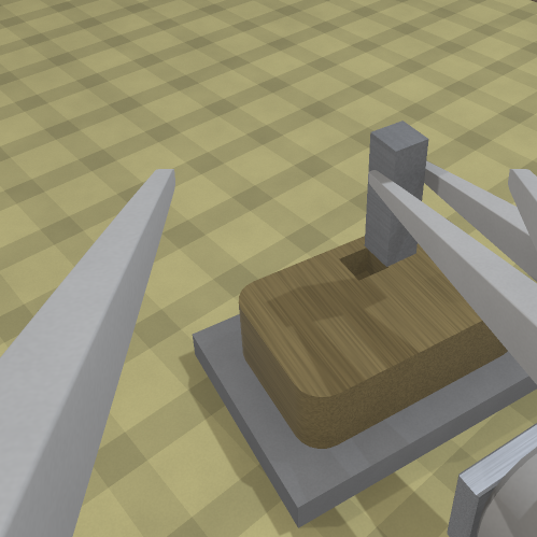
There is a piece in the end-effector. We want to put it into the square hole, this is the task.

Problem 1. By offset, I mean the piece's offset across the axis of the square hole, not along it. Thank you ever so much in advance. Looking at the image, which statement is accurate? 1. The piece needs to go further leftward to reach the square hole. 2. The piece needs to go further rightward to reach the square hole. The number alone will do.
1

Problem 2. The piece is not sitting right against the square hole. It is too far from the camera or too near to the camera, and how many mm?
Too near to the camera, by 14 mm.
